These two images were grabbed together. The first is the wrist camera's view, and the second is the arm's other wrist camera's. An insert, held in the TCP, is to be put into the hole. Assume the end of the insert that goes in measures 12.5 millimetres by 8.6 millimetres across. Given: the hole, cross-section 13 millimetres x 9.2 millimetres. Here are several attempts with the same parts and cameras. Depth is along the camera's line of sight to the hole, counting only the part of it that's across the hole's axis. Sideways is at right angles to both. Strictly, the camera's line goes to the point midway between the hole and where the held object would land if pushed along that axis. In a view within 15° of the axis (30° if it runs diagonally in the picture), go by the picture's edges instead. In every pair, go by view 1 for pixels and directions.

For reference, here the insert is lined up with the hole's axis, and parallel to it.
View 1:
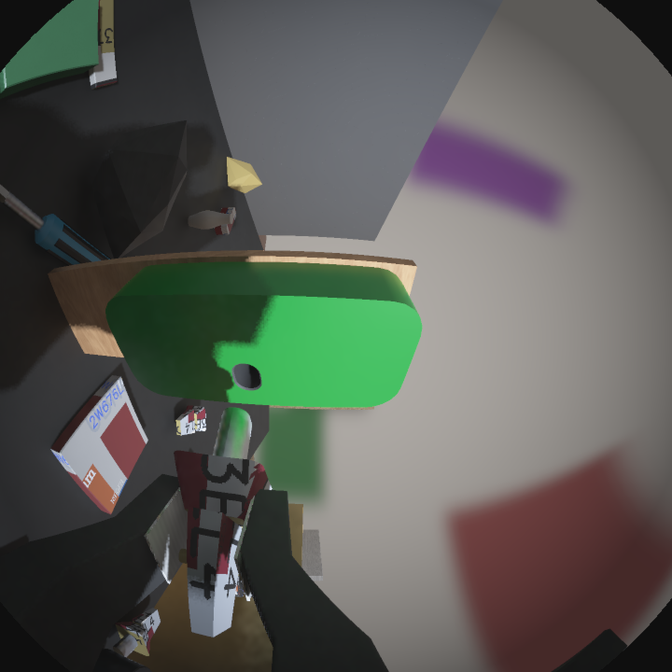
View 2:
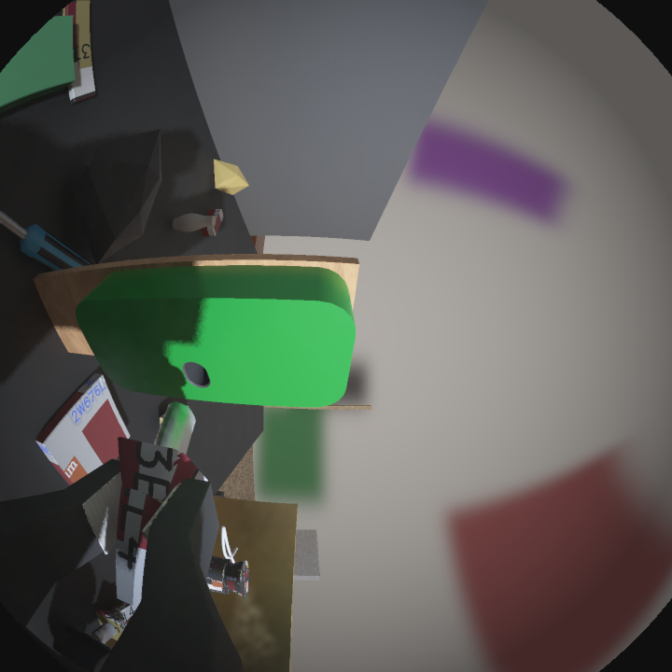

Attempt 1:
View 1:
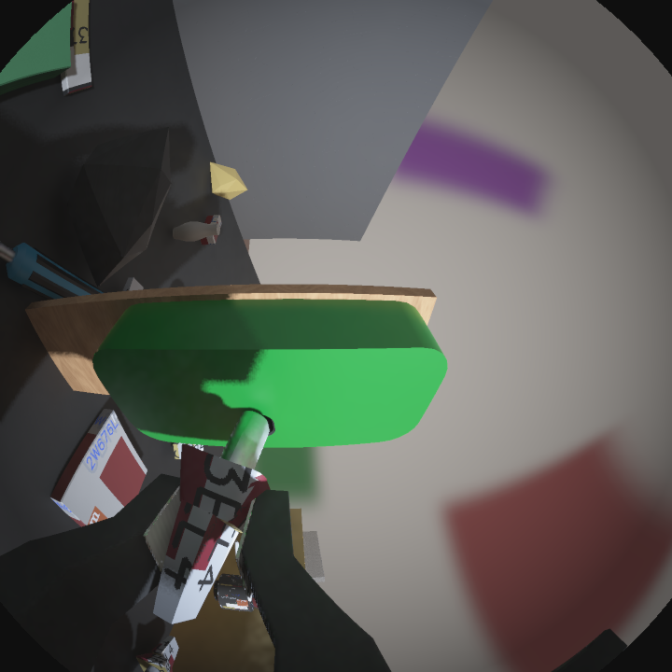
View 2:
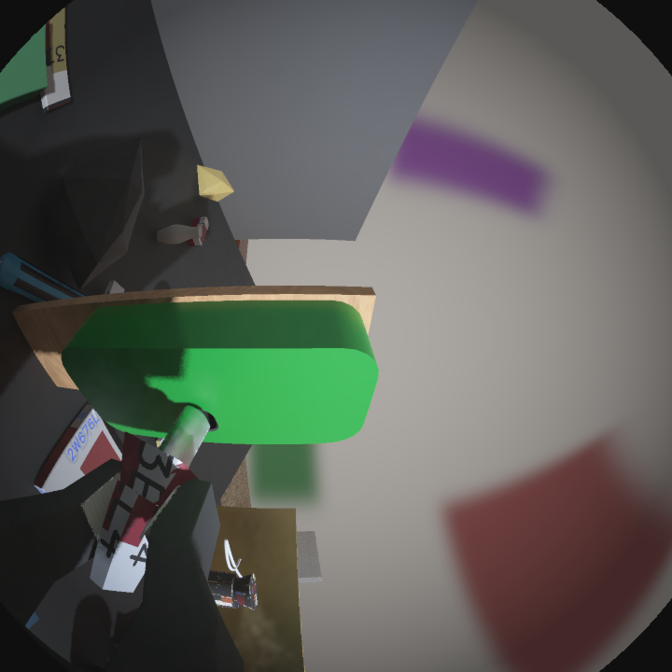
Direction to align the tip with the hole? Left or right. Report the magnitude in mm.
right, 1 mm
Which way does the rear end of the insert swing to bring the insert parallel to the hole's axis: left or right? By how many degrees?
right, 18°
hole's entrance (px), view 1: (258, 426)
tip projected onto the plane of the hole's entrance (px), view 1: (256, 418)
